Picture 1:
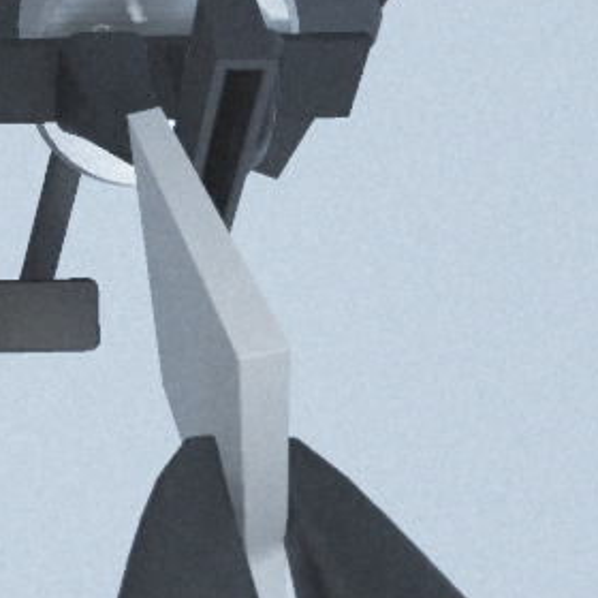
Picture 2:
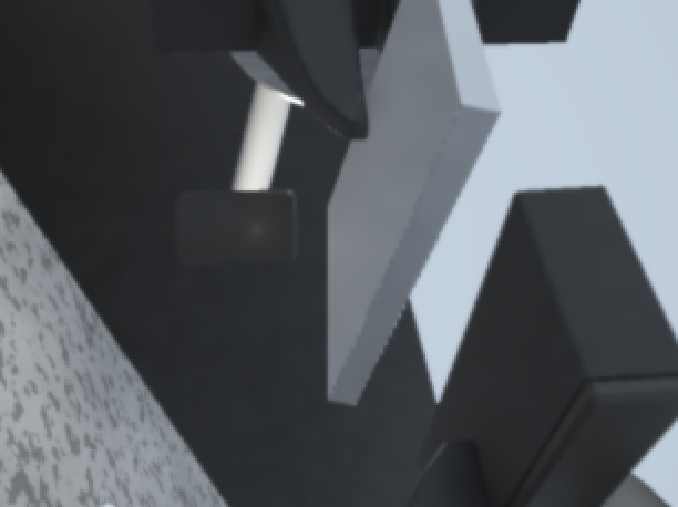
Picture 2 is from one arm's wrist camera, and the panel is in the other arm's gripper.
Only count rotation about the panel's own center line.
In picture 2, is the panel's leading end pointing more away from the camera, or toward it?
Toward
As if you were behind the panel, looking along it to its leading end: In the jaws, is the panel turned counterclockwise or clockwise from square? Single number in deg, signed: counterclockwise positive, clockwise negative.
12
